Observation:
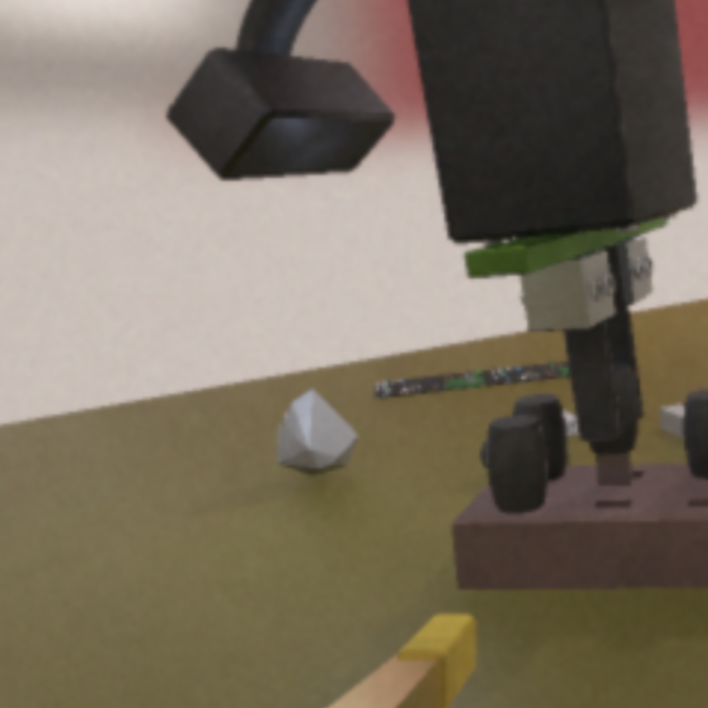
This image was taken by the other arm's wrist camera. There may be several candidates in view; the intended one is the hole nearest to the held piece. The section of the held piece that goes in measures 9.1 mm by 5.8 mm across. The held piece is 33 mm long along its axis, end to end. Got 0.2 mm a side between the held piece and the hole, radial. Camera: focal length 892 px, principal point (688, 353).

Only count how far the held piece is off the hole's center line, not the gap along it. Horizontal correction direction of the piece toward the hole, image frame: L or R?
R

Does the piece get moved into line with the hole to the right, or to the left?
right
